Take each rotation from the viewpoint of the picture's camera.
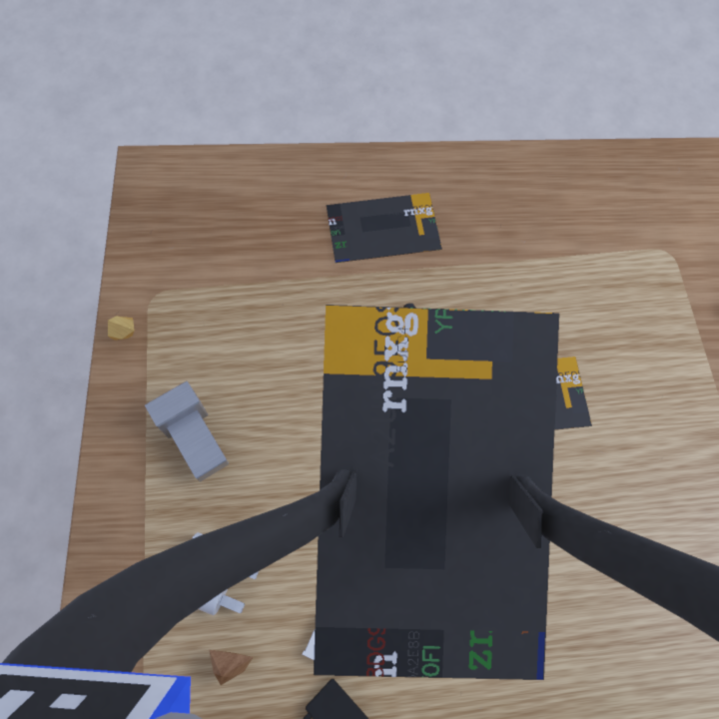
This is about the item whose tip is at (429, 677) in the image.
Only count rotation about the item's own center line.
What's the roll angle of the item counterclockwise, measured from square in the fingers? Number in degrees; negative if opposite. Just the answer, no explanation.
6
